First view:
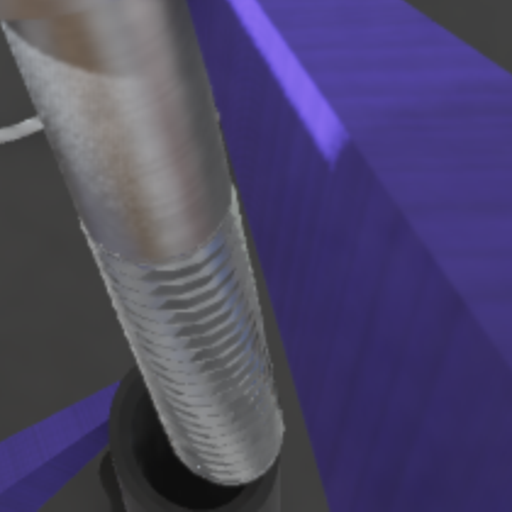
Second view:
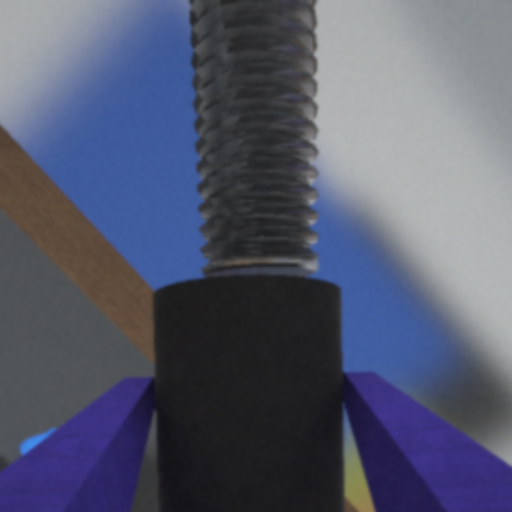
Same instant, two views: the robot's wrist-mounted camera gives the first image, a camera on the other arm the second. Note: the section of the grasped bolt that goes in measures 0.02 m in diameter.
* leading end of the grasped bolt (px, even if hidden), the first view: [223, 419]
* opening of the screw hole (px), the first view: [190, 431]
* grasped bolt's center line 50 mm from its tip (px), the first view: [170, 251]
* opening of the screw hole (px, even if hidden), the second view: [246, 295]
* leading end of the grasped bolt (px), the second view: [260, 275]
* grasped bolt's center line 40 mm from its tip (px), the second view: [252, 11]
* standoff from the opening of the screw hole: 4.4 mm
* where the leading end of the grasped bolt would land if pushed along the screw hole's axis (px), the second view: [260, 301]
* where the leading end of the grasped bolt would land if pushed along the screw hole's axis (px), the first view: [224, 431]
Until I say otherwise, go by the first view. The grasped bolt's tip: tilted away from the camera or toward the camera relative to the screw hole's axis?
away
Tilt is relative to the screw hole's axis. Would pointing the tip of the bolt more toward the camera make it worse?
No
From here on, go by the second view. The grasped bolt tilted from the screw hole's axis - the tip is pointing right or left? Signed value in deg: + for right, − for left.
0
